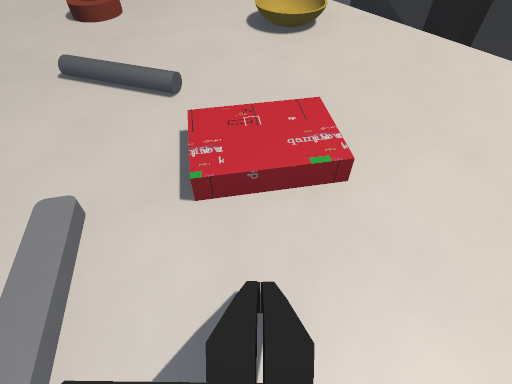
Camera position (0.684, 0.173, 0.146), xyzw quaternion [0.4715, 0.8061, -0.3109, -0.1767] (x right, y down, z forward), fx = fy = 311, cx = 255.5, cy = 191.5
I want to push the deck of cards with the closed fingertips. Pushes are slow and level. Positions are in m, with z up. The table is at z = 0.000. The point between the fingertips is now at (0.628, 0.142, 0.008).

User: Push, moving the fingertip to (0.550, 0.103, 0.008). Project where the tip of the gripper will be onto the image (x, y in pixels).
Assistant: (265, 162)

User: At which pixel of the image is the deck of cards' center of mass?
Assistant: (263, 143)

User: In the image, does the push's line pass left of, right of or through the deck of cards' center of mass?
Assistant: Through it

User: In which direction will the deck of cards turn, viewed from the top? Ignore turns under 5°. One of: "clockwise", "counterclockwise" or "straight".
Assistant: straight

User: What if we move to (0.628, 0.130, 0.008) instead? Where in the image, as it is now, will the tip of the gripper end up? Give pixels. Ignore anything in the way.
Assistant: (237, 277)

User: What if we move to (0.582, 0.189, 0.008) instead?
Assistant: (386, 257)

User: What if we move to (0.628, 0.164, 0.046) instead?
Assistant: (313, 270)
